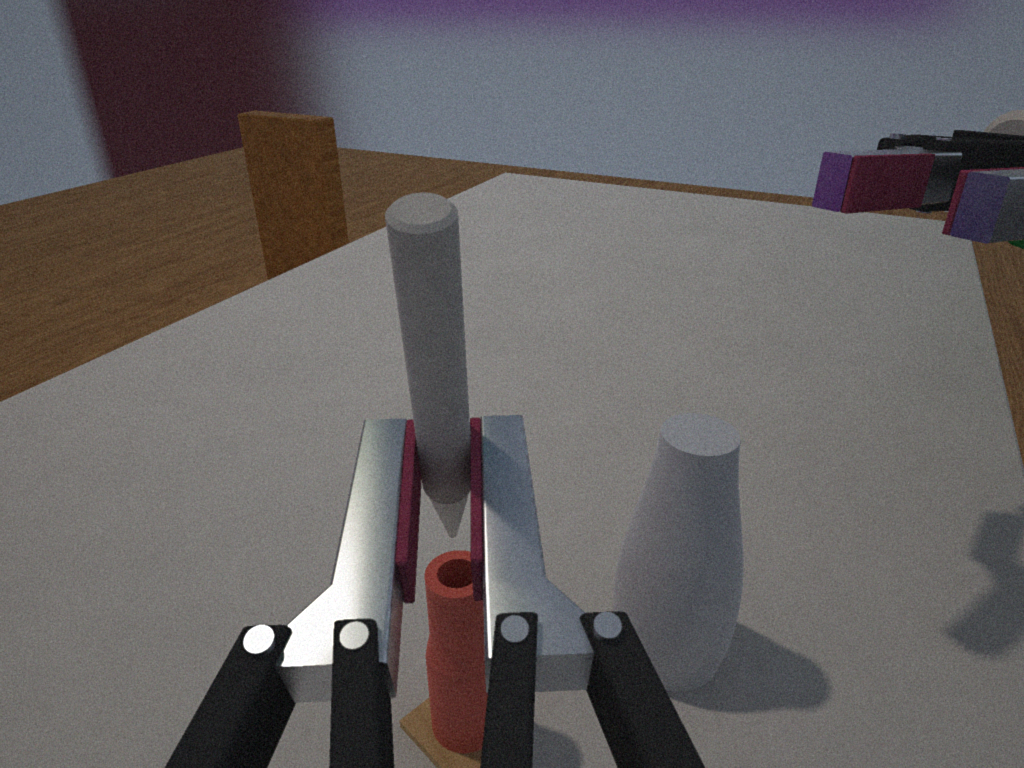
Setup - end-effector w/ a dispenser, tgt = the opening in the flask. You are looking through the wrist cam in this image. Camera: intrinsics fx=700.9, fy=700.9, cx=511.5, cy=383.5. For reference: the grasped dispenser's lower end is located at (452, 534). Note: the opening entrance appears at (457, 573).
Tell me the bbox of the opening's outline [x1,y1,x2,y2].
[437, 558, 477, 588]
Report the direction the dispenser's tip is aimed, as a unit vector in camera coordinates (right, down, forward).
[-0.01, 0.71, 0.71]
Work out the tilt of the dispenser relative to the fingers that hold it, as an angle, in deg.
90
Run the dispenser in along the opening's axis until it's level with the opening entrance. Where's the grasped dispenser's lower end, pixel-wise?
(456, 595)
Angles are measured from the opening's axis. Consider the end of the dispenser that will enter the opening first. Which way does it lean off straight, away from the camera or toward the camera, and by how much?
Away from the camera, 16°
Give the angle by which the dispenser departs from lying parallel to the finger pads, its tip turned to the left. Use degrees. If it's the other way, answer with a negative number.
0
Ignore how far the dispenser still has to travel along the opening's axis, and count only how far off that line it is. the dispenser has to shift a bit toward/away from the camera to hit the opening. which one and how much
away, 8.0 mm
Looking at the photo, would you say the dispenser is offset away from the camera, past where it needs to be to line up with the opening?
No
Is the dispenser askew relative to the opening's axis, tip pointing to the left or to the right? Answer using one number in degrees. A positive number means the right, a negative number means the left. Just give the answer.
1
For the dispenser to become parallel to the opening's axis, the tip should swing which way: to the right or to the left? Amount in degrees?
1° left
